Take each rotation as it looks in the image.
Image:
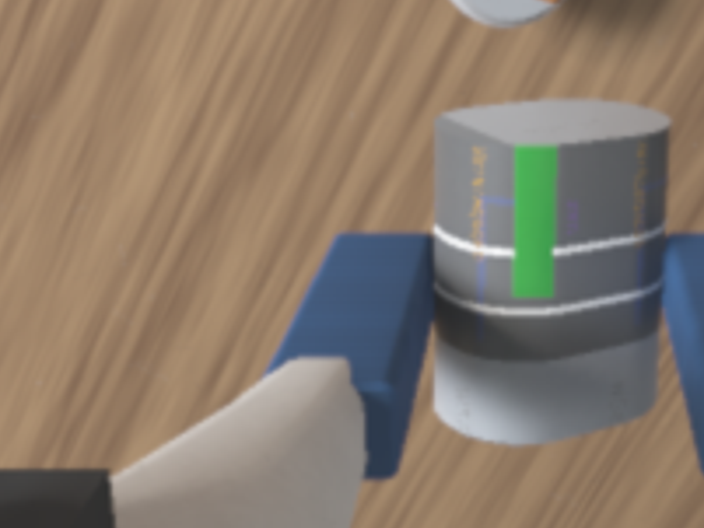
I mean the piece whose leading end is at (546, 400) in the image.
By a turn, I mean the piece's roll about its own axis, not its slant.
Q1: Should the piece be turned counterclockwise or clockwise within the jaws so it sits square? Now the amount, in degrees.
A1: 31° clockwise
